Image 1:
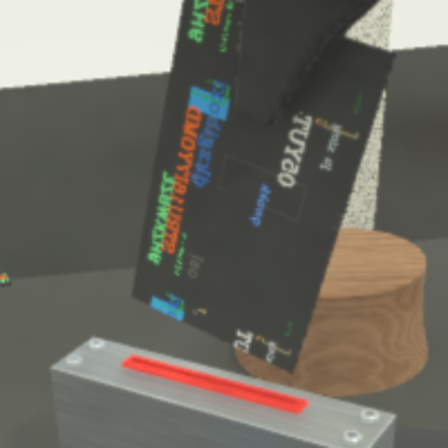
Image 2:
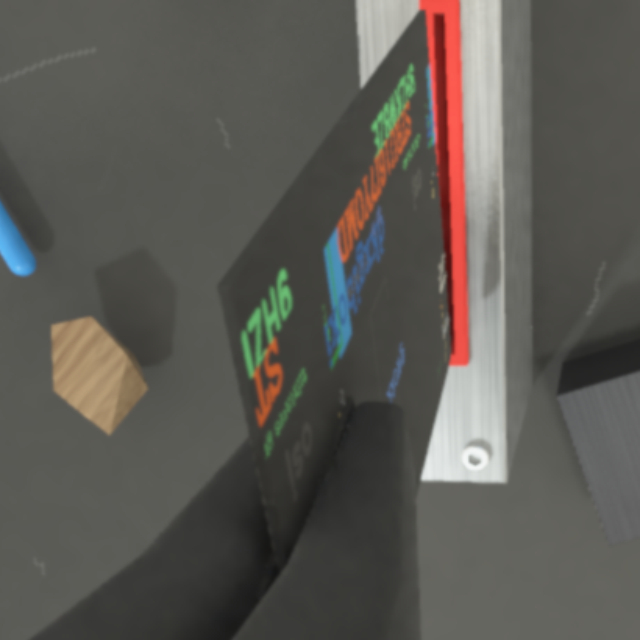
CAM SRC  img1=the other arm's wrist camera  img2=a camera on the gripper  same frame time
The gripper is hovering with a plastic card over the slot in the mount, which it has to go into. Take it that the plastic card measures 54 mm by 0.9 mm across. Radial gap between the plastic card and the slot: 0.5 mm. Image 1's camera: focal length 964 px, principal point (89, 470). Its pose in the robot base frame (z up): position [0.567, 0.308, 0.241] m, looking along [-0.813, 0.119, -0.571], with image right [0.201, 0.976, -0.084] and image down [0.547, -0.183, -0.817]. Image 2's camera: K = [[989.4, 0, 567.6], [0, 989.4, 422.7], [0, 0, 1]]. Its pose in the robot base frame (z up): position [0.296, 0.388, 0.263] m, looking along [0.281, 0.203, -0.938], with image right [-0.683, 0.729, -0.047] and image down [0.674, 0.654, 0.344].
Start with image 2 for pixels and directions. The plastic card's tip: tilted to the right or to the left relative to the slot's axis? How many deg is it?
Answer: 1° left

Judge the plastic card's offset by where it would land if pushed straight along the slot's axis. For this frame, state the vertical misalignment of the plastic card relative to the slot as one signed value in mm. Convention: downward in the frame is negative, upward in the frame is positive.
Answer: +0.8 mm

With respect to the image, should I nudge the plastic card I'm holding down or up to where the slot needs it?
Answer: down

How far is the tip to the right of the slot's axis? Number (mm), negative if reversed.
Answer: 1.3

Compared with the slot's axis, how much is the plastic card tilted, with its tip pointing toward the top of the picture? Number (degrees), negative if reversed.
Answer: 13

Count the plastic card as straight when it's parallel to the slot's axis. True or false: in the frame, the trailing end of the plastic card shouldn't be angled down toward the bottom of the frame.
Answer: True
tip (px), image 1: (209, 333)
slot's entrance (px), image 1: (210, 379)
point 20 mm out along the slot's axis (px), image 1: (209, 318)
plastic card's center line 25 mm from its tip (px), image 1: (228, 256)
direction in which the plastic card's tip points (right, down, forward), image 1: [-0.12, 0.74, 0.66]
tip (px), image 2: (437, 200)
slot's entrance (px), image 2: (444, 193)
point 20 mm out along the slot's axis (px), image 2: (422, 211)
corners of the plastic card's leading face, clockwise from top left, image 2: (420, 20), (427, 20), (451, 348), (445, 348)
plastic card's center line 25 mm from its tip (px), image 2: (411, 270)
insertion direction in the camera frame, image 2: [0.05, -0.34, 0.94]
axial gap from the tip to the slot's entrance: 14.2 mm
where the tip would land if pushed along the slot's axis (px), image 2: (452, 188)
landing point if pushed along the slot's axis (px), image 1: (210, 377)
